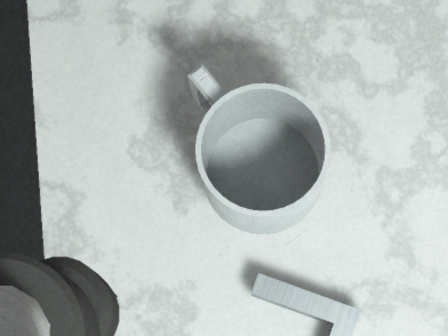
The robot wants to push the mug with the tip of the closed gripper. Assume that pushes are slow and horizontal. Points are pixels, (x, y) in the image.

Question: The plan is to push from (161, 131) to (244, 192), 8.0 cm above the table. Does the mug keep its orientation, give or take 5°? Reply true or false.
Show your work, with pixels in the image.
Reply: In the image, it goes mostly right.
The center of mass is at (257, 157). Projected to the push's height, it's at (257, 147).
The push's line passes below the center of mass.
Pushing right, below the center of mass, turns it counterclockwise.
Answer: false
